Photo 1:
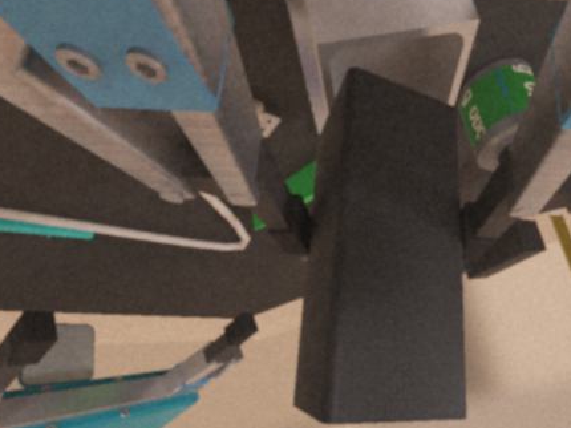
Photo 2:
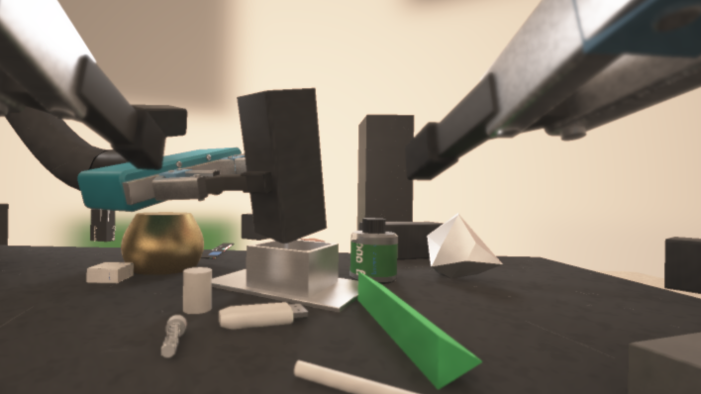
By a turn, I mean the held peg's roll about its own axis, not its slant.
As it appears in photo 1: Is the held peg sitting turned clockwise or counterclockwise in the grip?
clockwise

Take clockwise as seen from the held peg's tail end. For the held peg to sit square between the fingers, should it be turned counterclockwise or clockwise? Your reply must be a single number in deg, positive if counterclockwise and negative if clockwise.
23
